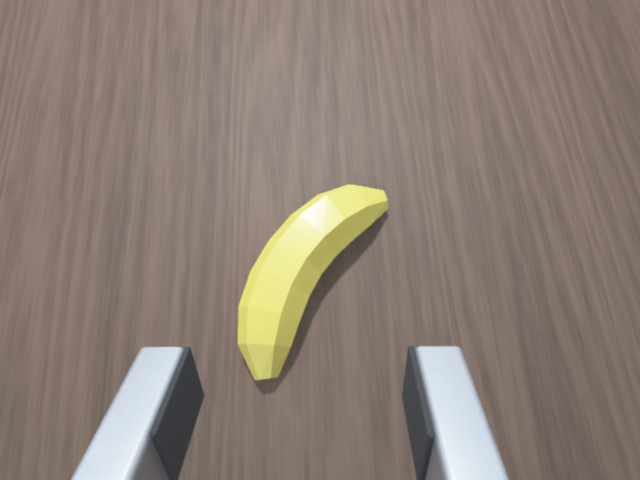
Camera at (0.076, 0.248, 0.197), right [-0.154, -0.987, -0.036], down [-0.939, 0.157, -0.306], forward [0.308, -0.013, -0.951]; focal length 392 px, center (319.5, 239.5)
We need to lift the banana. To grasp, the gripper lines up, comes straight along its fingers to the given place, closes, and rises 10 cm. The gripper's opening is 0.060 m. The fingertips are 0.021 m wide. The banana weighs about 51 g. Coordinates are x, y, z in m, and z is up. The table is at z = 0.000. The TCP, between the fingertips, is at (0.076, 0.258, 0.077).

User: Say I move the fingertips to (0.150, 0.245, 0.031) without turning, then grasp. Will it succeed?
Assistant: No.
